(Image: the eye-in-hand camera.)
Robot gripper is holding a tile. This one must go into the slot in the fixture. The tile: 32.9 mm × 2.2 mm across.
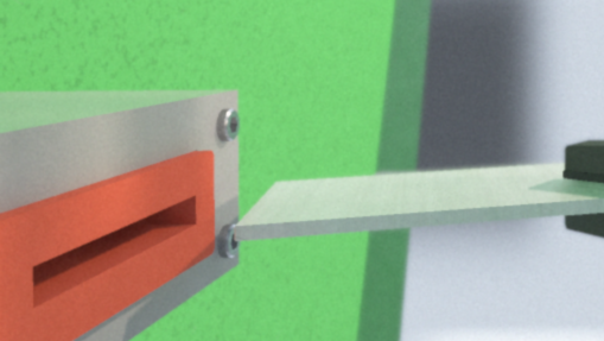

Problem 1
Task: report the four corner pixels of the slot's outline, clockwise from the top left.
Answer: (32, 266), (195, 195), (196, 224), (33, 308)
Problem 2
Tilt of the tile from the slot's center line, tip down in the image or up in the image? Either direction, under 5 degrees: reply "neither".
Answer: neither
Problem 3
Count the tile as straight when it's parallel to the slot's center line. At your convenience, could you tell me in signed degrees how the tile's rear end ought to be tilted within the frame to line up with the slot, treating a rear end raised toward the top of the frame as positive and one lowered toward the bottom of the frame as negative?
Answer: -4°
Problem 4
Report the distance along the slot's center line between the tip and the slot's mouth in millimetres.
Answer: 6 mm
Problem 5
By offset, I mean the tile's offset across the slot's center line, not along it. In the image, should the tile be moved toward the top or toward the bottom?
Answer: Bottom
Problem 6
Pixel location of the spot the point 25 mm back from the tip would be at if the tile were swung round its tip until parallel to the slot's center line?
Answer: (411, 206)
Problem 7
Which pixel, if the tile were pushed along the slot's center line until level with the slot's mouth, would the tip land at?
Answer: (222, 208)
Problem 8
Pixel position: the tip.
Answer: (257, 207)
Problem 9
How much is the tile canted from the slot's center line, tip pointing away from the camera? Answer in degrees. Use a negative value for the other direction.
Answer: -11
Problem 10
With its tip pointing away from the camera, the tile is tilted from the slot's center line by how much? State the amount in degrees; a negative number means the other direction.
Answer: -11
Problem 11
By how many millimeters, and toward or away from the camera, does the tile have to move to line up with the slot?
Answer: 26 mm toward the camera.
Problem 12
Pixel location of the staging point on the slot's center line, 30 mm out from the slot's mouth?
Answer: (362, 240)
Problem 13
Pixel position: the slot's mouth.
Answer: (128, 241)
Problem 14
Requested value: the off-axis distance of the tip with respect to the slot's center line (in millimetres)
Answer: 26
